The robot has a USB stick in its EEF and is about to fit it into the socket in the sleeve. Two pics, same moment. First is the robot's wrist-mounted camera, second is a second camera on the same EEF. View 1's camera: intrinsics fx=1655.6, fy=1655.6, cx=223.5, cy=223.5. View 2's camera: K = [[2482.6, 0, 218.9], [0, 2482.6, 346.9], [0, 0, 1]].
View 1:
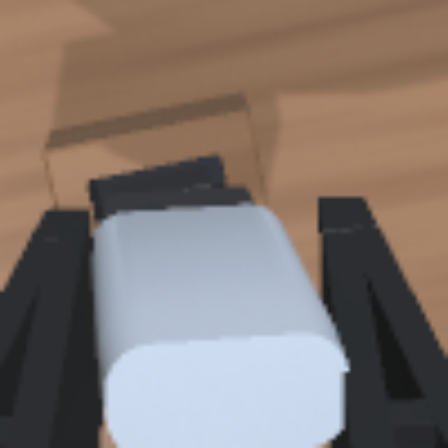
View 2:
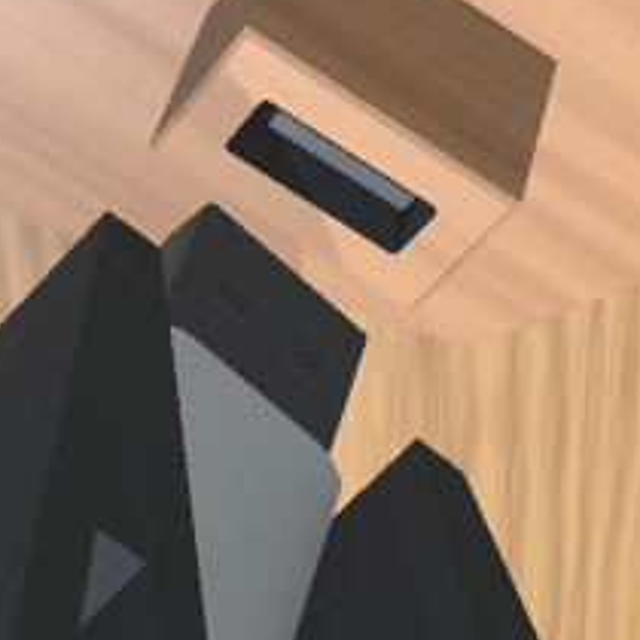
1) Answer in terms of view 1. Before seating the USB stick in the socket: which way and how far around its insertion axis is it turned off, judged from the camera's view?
clockwise 9°
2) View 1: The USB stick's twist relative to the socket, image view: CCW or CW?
CW
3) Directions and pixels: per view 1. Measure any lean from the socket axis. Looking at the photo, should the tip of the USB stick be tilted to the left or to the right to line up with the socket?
To the right.
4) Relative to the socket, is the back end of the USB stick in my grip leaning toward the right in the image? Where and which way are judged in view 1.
Yes
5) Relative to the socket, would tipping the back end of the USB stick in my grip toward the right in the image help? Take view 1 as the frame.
No
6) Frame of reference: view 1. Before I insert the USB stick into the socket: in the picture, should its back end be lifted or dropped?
Lifted
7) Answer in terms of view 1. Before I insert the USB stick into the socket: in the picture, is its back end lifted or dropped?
Dropped
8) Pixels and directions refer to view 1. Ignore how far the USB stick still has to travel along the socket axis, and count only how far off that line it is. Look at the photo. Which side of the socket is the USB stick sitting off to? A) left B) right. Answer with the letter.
B
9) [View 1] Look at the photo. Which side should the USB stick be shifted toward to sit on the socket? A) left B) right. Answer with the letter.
A
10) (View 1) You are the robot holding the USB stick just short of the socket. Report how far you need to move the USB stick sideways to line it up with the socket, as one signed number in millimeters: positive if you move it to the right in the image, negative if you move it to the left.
-1.6 mm
